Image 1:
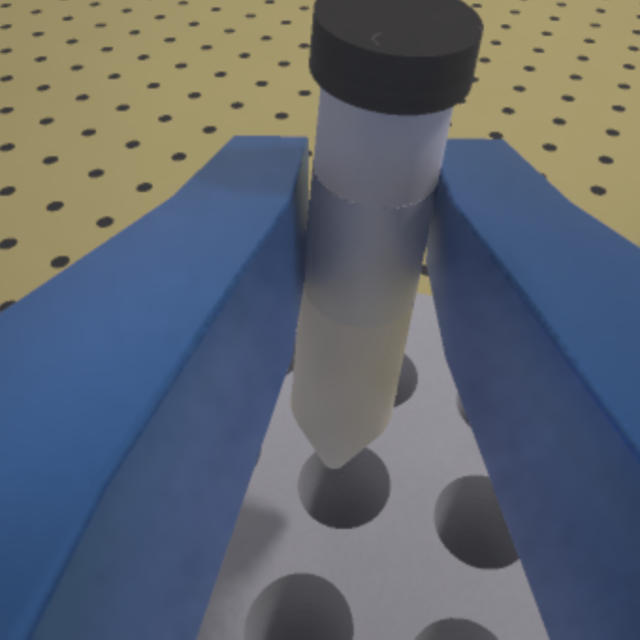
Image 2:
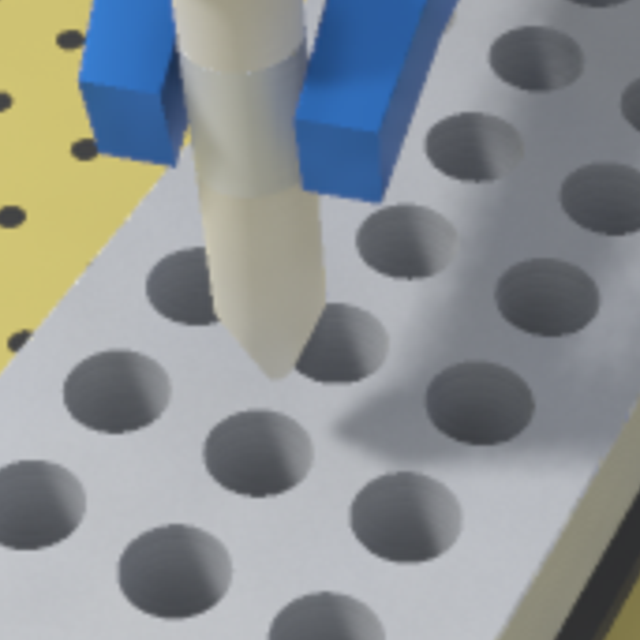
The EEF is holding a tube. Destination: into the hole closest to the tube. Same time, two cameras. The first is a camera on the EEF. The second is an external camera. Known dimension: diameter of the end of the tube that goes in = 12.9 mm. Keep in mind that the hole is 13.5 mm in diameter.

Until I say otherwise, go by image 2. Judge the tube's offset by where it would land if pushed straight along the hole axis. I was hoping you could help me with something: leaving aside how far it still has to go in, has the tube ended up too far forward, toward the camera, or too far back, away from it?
back
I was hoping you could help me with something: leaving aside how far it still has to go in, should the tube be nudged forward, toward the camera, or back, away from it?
forward
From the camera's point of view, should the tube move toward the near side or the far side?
Toward the near side.
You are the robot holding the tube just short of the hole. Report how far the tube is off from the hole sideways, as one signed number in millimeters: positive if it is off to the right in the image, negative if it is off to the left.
+2.2 mm
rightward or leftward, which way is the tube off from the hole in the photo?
rightward
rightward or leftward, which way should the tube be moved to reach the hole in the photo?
leftward
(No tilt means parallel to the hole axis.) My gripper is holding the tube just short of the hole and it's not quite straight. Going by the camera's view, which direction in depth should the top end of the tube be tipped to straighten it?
Toward the camera
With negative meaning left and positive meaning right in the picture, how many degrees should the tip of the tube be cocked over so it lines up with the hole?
-4.6°
